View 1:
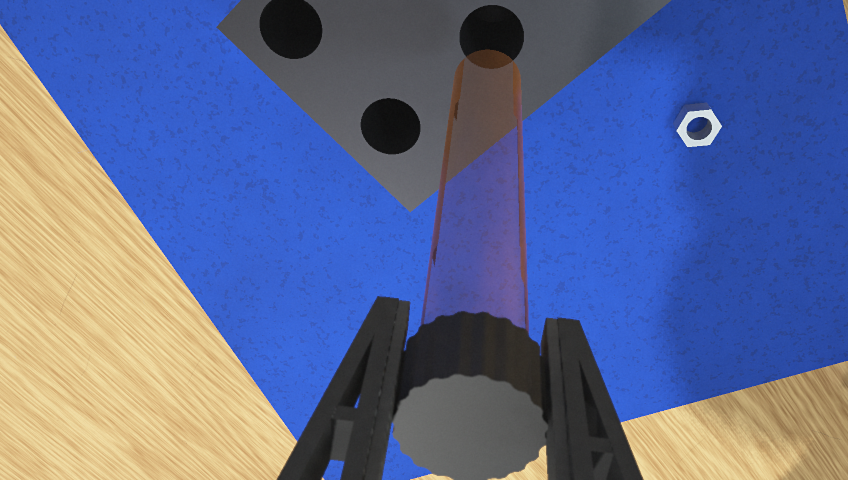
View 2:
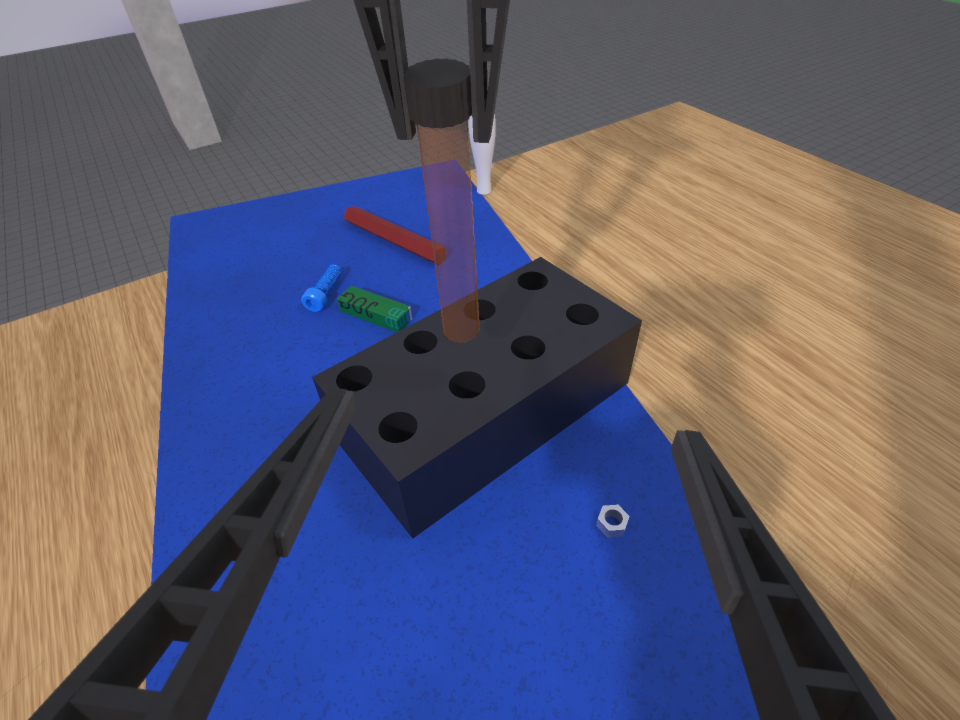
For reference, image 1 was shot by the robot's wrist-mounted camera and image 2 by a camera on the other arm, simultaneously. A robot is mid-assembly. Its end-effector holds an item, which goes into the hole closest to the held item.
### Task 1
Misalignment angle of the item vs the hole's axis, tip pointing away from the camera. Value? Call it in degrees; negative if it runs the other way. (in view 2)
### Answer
4
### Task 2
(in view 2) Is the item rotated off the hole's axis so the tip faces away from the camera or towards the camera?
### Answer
Away
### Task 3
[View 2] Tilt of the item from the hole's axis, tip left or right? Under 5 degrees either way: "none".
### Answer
none
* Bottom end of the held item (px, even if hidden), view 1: (487, 79)
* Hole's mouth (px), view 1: (491, 37)
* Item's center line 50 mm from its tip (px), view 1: (481, 191)
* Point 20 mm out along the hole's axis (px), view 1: (490, 60)
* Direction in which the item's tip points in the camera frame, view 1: [0.08, -0.57, 0.82]
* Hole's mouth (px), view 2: (467, 384)
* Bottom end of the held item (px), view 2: (461, 330)
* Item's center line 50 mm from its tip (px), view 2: (452, 236)
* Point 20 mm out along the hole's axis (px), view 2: (464, 354)
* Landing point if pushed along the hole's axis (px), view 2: (466, 384)
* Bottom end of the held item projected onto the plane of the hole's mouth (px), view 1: (489, 37)
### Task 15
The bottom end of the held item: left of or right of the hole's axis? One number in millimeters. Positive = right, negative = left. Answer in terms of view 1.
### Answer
-0.5
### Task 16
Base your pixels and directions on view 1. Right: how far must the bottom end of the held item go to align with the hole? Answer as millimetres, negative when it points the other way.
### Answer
0.5
